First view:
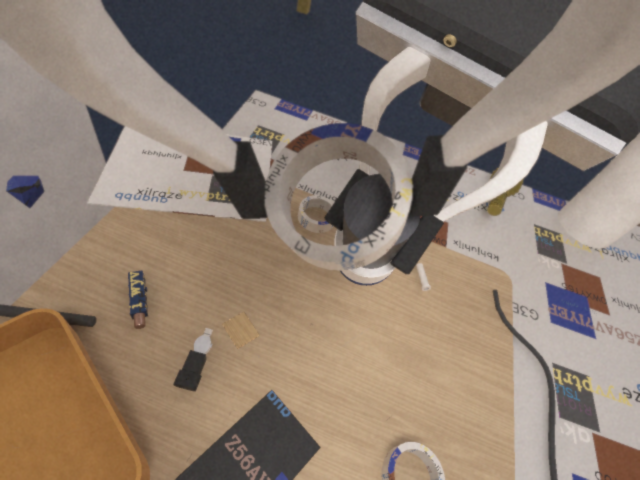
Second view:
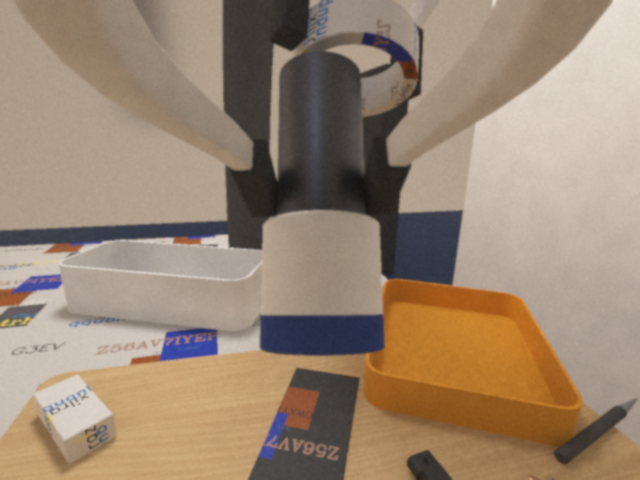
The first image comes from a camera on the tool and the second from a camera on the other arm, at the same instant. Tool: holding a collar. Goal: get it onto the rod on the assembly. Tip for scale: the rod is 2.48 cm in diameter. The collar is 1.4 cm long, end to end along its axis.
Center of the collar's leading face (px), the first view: (340, 205)
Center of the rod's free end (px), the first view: (382, 209)
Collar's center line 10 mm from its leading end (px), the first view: (337, 194)
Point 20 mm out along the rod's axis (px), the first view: (390, 185)
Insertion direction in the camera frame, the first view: [0.05, 0.23, 0.97]
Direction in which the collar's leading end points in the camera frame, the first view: [0.15, 0.24, 0.96]
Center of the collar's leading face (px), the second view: (353, 81)
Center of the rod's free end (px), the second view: (320, 79)
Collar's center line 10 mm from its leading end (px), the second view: (354, 56)
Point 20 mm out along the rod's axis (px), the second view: (319, 22)
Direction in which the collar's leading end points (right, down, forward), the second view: [-0.08, 0.97, -0.23]
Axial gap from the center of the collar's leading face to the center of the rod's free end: 4.5 mm
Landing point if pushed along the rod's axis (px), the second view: (353, 94)
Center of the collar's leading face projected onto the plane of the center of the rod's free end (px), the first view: (340, 210)

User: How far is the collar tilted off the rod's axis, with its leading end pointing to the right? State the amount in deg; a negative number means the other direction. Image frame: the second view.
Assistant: -4.5

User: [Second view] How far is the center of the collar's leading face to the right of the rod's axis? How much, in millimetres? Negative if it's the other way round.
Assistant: 10.5

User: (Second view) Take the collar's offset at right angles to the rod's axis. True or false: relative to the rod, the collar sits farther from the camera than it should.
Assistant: True

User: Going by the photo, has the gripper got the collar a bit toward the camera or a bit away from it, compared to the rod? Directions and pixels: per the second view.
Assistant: A bit away from the camera, 8.3 mm.
